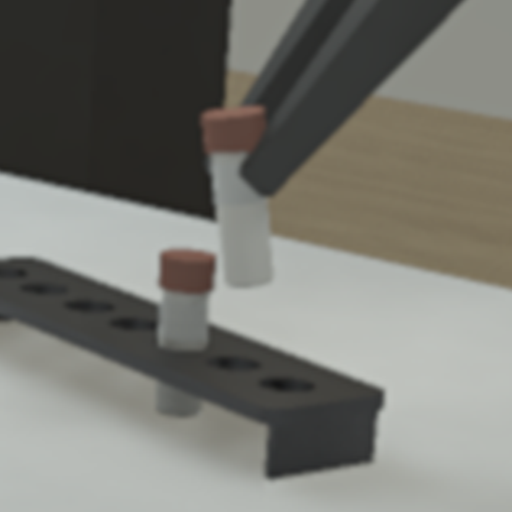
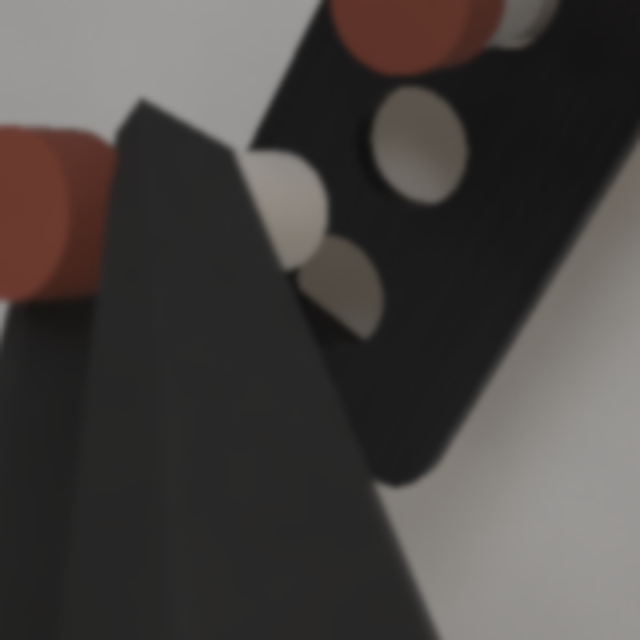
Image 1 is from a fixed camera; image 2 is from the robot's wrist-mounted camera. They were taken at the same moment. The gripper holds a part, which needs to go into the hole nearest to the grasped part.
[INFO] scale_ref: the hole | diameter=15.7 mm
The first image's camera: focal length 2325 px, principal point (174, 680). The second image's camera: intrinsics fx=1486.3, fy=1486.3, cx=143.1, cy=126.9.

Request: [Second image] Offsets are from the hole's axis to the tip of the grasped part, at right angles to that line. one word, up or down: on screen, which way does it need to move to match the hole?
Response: up
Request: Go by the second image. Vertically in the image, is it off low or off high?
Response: Low
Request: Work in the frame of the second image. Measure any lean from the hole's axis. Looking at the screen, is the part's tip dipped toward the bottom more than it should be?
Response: Yes
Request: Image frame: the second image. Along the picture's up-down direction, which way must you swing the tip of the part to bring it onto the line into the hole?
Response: Upward
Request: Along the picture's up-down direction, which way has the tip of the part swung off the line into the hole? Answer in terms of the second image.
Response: Downward
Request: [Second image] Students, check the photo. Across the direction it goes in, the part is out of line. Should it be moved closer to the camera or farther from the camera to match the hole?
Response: Closer
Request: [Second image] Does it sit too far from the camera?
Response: Yes.
